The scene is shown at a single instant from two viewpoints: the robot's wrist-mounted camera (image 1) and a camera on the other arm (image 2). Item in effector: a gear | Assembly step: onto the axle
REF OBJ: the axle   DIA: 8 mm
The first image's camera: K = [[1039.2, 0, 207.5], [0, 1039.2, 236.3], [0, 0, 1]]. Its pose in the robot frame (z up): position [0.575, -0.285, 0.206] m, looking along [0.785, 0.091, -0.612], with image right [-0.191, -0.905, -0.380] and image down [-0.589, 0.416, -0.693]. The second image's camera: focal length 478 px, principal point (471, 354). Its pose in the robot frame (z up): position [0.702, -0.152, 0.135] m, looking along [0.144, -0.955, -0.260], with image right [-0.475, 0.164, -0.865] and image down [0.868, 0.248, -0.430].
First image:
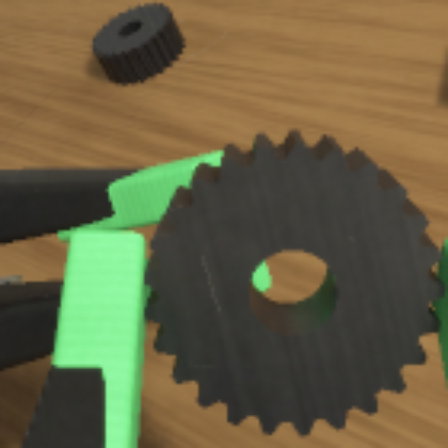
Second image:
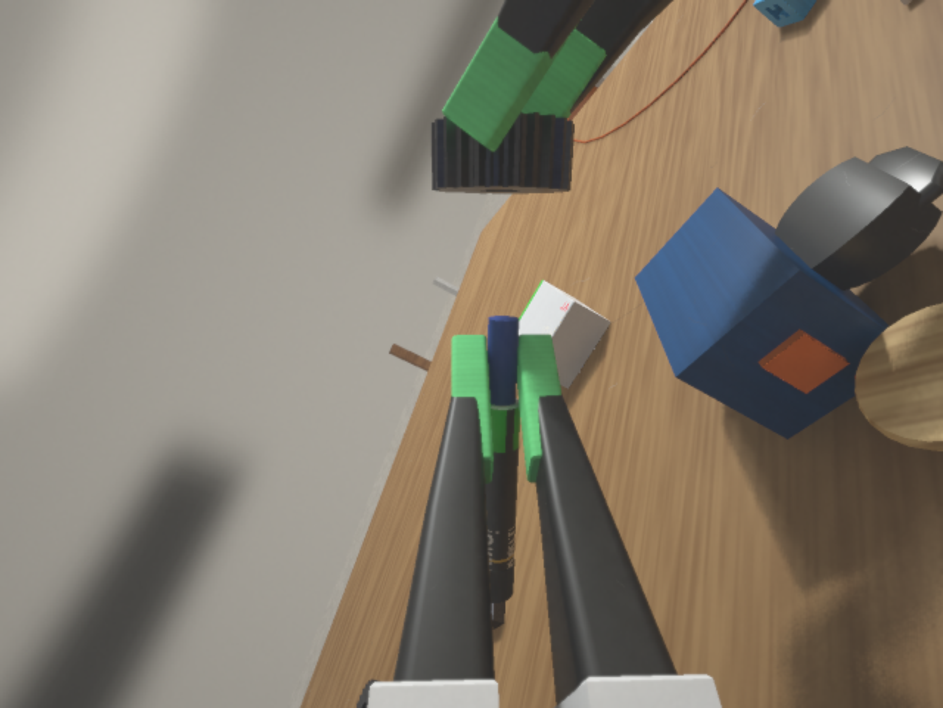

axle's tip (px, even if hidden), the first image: (208, 246)
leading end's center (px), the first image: (287, 264)
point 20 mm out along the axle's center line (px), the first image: (207, 275)
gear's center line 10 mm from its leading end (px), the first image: (291, 282)
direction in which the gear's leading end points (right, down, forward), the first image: [0.04, -0.20, 0.98]
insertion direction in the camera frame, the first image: [0.01, -0.20, 0.98]
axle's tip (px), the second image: (503, 318)
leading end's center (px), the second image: (500, 190)
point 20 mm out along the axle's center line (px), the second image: (506, 237)
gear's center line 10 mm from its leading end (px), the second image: (501, 149)
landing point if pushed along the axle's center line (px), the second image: (497, 310)
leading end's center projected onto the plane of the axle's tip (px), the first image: (274, 221)
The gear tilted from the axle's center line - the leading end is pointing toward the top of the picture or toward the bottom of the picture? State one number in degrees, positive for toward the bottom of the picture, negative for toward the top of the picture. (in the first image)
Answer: 0
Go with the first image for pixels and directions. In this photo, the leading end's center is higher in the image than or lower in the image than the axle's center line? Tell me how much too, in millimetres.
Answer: 4.2 mm higher
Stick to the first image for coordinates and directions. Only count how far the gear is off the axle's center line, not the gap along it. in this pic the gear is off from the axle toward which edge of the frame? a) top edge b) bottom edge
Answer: a
